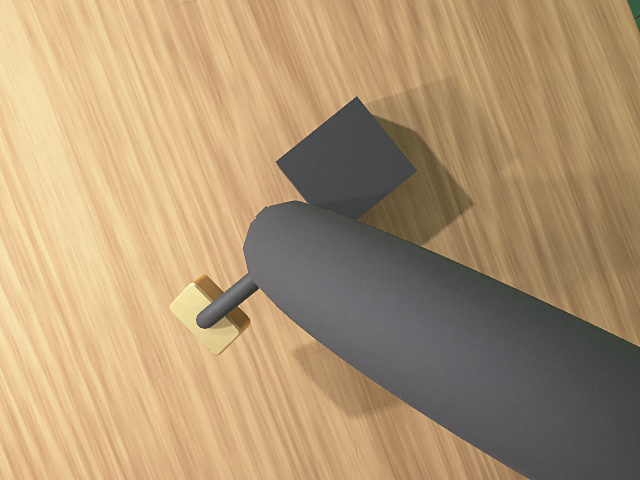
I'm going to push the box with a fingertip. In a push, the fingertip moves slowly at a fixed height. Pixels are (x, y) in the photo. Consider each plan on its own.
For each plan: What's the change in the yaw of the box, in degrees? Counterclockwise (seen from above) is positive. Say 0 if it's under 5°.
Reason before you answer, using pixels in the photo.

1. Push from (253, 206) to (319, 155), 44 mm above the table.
Center of mass: (345, 169)
Looking along the push, its line passes 21 mm left of the center of mass.
Pushing on the left turns it clockwise.
Answer: -20

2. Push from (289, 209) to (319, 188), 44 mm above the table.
Center of mass: (345, 169)
Looking along the push, its line passes 2 mm right of the center of mass.
That leaves almost no lever to turn it.
Answer: 0
